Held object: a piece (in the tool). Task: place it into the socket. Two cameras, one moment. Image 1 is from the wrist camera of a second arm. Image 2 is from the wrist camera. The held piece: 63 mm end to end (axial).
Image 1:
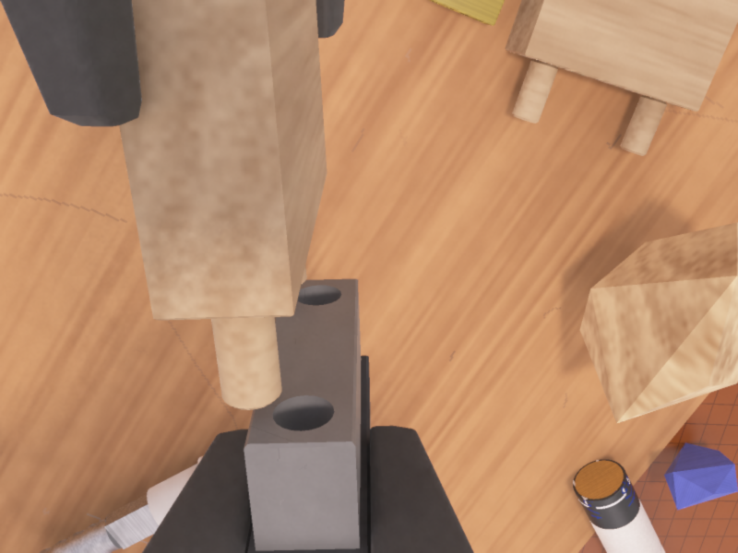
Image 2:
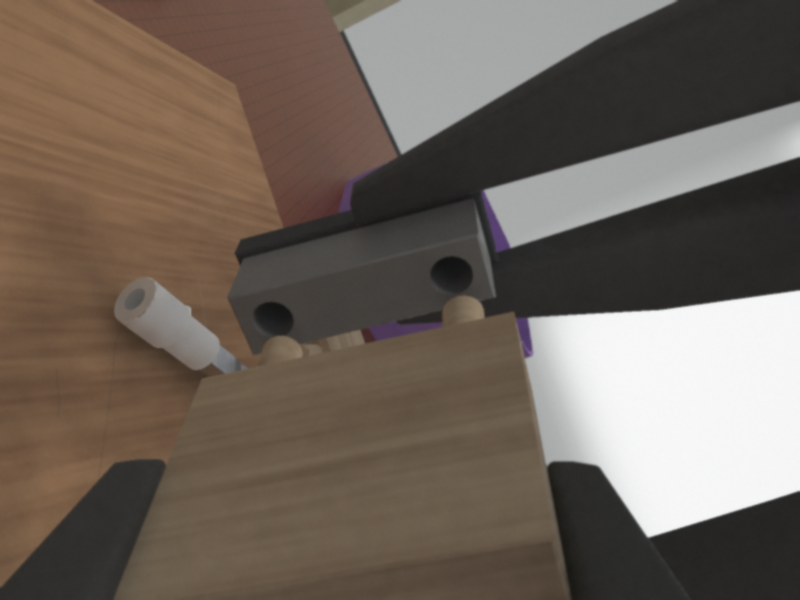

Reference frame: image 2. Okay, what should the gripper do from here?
Shift the piece 3 mm left and 5 mm closer to the camera. Then slide it straight in.
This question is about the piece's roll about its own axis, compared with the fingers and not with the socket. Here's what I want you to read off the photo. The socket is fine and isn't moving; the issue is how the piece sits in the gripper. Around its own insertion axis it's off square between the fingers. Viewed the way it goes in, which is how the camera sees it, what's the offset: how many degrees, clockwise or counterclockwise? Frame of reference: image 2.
15 degrees counterclockwise
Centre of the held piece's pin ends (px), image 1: [271, 331]
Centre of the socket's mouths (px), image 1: [311, 345]
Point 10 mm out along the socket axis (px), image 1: [307, 284]
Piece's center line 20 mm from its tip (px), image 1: [257, 199]
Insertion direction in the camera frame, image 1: [0.03, 0.91, 0.42]
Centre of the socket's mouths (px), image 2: [360, 298]
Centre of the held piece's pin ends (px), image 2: [371, 331]
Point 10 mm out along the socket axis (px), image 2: [356, 326]
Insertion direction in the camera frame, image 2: [0.03, -0.49, 0.87]
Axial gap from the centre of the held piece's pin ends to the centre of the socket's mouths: 3 mm
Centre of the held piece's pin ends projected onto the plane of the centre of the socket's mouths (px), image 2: [372, 323]
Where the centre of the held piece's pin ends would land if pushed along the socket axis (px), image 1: [272, 348]
